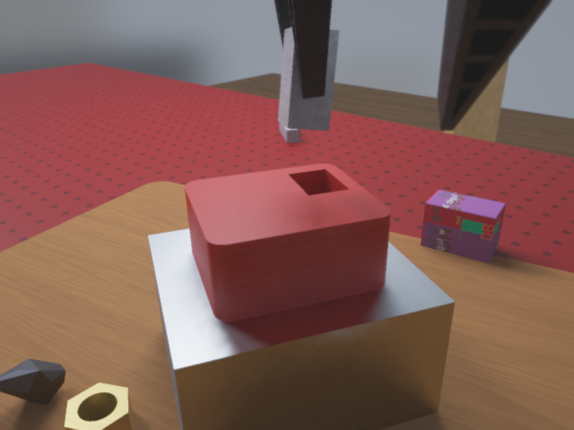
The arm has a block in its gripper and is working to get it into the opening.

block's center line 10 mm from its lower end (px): (304, 102)
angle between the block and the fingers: 14 degrees
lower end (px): (302, 125)
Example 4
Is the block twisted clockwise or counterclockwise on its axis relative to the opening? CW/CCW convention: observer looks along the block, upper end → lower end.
clockwise
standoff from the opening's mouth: 28.4 mm
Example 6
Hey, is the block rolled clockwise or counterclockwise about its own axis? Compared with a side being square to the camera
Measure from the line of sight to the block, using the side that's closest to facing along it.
counterclockwise
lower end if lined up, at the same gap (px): (318, 121)
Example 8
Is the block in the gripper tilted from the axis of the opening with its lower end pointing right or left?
left
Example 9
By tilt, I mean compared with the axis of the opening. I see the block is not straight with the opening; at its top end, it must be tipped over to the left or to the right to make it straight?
It must be tipped to the left.
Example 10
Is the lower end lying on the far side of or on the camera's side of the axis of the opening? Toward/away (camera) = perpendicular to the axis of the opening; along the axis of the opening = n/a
camera's side
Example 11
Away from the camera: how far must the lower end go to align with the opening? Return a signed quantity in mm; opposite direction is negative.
6.7
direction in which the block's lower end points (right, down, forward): [-0.08, 0.95, 0.29]
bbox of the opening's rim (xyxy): [287, 168, 349, 195]
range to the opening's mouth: 23.4 cm
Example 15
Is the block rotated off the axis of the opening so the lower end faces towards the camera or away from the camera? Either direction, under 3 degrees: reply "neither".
towards
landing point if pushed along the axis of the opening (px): (302, 186)
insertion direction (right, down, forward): [0.02, 0.90, 0.43]
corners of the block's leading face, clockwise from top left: (277, 121), (315, 123), (329, 131), (287, 128)
